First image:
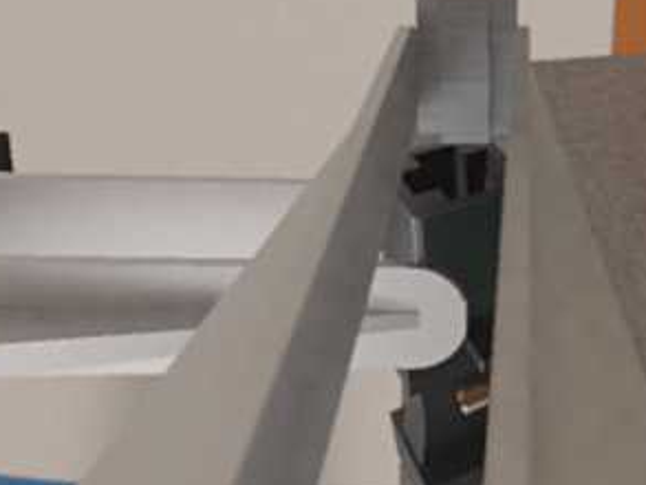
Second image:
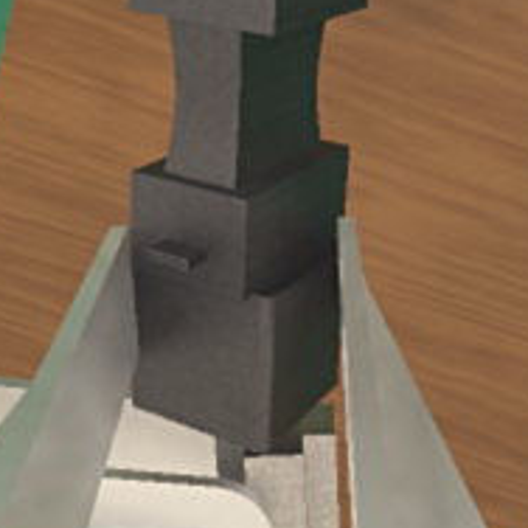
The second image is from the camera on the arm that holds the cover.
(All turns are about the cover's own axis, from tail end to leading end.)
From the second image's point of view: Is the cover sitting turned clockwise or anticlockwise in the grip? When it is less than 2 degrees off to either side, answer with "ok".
clockwise

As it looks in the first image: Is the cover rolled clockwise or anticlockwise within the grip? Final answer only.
anticlockwise

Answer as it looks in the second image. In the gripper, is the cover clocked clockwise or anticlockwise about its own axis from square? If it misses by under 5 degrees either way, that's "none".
clockwise

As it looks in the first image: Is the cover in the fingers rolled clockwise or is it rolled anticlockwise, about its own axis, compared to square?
anticlockwise
